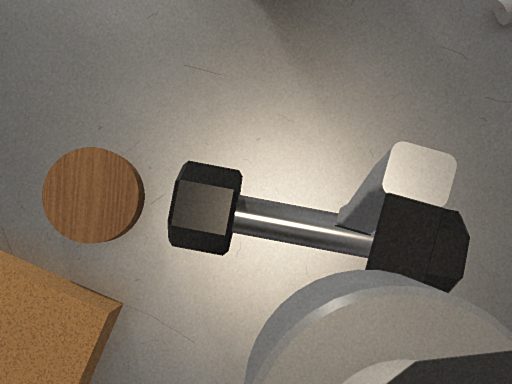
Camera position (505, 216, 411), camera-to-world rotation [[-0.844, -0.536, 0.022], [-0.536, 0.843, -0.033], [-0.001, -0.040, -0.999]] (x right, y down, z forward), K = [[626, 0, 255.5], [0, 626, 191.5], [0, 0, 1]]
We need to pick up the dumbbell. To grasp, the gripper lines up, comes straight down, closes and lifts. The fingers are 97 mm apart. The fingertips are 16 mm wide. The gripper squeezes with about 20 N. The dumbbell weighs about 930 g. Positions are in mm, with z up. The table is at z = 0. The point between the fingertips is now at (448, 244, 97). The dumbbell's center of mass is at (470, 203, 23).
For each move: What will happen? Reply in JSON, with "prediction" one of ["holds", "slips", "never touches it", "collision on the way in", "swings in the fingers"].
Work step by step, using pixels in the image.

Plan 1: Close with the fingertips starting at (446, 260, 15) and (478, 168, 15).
Open fingertips: (298, 325) and (332, 175)
Their height above the table: 15 mm
Way in: clear.
The fingers overlap it by 20 mm from their tips.
Width at the pads: 24 mm
Once gripped, the pads press on it head-on.
Weight: about 930 g
Center of mass: (315, 228), 4 mm horizontally from the middle of where it's gripped
The pads can hold that.
Answer: {"prediction": "holds"}
